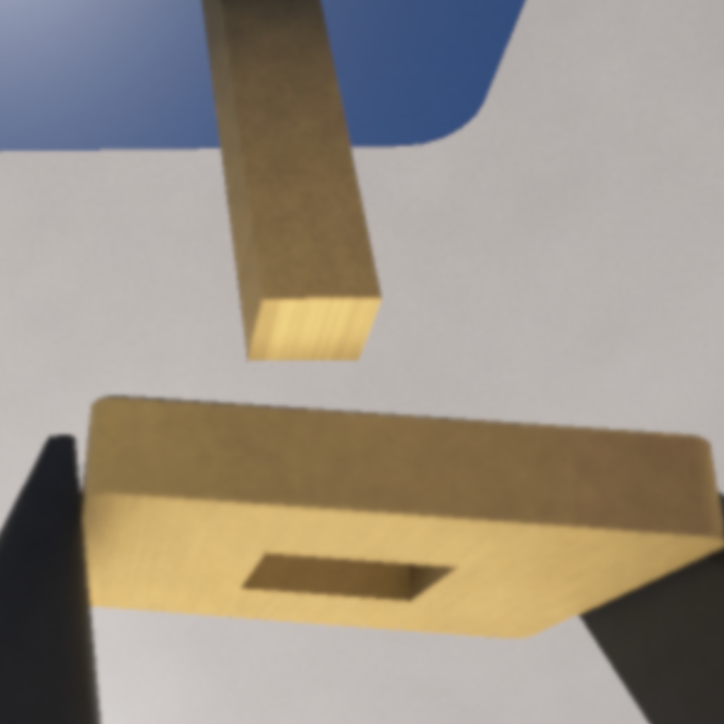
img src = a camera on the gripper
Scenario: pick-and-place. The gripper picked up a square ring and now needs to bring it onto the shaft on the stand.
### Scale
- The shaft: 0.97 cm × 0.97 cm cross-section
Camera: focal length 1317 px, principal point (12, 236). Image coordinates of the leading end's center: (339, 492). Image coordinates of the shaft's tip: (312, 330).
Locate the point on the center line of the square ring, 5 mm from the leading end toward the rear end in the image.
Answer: (341, 552)
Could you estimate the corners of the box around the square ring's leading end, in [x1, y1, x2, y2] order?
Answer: [77, 391, 722, 564]
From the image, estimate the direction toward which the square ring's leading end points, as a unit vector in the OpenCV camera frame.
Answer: [0.08, -0.90, 0.43]
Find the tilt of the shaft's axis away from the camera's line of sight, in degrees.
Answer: 59 degrees
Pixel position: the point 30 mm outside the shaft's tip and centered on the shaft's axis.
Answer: (371, 690)
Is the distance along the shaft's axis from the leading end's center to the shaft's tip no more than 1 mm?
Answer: no
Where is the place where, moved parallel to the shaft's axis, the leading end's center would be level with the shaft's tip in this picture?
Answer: (320, 374)
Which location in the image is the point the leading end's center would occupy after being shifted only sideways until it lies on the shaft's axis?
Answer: (332, 452)
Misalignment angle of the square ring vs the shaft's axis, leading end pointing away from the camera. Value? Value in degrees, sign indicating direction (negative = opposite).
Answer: -9
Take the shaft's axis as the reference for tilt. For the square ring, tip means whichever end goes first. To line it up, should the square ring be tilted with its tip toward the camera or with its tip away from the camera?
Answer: Tilt it 9° with its tip away from the camera.
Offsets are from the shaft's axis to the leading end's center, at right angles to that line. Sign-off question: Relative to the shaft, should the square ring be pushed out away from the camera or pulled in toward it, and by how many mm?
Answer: In toward the camera, 7.6 mm
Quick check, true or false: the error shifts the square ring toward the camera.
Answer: False
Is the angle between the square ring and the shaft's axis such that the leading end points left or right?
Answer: right
